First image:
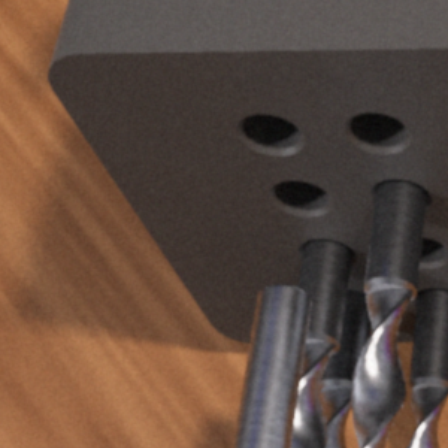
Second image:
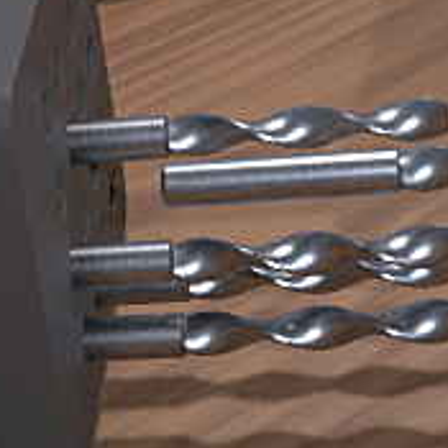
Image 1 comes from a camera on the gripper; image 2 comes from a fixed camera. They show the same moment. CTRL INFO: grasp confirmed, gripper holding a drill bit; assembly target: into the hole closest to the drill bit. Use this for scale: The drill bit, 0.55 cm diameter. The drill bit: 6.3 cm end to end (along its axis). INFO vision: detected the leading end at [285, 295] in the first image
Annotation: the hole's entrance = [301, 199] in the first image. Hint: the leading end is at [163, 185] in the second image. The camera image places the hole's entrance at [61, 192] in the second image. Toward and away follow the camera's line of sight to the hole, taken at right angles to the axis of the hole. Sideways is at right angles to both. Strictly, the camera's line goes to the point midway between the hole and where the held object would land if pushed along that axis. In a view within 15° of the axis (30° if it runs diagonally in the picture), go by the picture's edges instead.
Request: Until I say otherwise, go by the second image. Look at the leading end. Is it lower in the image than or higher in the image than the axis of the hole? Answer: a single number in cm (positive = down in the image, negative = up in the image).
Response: 0.00

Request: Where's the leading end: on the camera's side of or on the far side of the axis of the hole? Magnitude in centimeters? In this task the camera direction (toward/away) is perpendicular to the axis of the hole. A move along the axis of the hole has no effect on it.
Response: 0.00 cm

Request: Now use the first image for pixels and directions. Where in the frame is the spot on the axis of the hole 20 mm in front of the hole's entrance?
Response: [276, 356]

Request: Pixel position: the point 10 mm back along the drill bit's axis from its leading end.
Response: [272, 378]

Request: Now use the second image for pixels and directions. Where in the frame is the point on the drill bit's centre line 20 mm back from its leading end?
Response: [329, 174]

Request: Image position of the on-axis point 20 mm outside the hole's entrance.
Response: [225, 181]

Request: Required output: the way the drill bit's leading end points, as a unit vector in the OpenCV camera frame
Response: [-0.99, 0.09, 0.13]

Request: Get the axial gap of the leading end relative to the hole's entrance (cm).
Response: 1.25

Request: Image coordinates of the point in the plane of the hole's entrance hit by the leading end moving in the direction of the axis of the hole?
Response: [61, 192]

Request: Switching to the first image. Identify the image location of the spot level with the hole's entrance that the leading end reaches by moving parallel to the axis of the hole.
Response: [301, 199]
